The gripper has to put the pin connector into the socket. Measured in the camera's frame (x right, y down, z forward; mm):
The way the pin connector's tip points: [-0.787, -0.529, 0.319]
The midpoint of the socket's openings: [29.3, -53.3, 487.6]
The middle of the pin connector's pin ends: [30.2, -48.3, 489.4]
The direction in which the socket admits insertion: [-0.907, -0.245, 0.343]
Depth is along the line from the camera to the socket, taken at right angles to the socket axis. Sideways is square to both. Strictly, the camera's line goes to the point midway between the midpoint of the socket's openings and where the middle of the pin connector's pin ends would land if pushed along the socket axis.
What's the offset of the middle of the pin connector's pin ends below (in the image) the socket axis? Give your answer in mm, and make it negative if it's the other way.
4.9
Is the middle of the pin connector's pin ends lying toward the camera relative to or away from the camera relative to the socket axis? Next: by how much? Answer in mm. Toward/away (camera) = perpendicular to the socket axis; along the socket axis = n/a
Away, 1.9 mm
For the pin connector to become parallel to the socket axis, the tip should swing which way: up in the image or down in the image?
Down
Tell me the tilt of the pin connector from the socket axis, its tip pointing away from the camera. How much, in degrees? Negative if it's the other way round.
2
